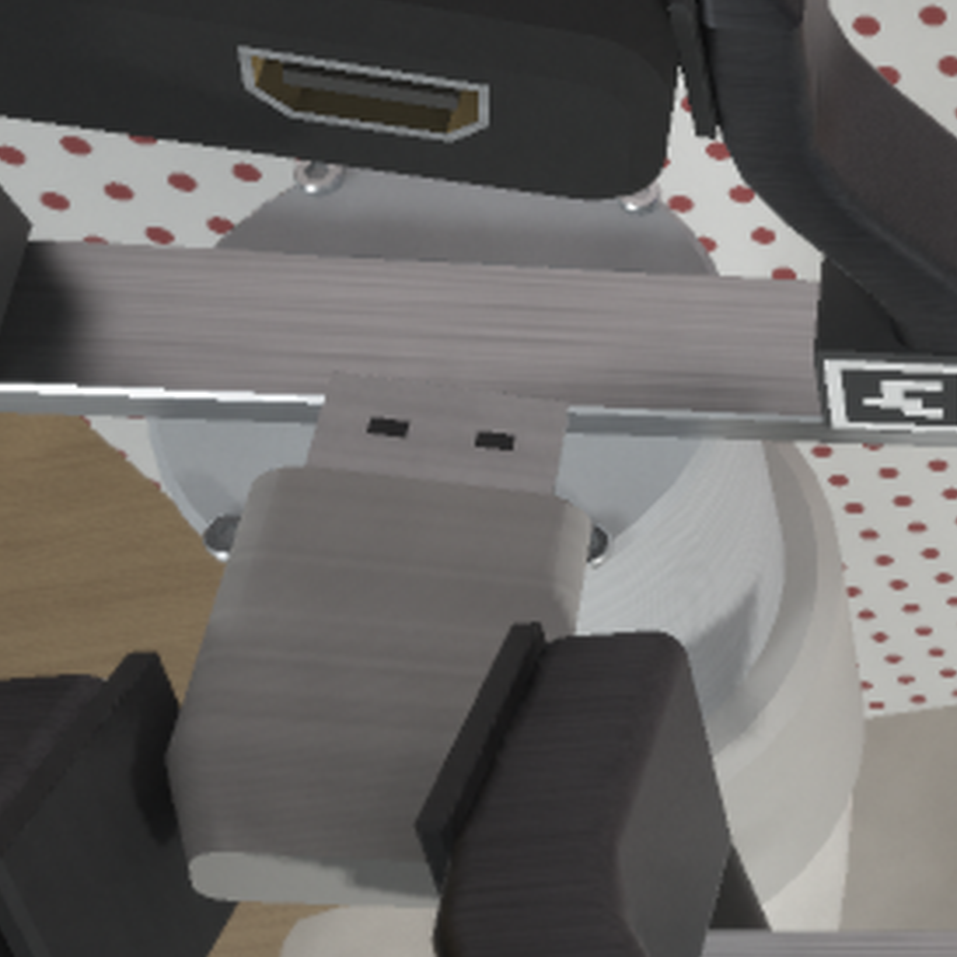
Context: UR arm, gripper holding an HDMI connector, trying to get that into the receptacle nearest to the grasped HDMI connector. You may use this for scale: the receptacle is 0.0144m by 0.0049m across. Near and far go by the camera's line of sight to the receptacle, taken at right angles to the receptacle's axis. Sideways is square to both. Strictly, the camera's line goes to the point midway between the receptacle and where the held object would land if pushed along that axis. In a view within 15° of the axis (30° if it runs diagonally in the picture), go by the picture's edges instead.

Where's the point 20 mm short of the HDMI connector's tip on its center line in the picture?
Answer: (393, 661)
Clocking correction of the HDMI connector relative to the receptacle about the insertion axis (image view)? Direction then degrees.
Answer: CCW 3 deg
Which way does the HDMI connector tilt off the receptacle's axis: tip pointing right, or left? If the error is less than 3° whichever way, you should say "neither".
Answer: neither
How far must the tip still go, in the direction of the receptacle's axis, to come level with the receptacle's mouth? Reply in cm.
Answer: 2.5 cm
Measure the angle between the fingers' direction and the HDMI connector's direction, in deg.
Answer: 21
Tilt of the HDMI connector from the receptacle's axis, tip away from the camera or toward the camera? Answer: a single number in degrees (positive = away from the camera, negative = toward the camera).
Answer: 4
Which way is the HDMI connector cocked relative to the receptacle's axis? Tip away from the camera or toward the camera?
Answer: Away
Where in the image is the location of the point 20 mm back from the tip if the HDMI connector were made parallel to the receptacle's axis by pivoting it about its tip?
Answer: (393, 673)
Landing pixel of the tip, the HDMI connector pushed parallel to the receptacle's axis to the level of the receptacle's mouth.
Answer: (513, 136)
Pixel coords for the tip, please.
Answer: (453, 406)
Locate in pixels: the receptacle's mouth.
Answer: (368, 98)
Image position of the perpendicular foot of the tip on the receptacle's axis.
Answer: (288, 374)
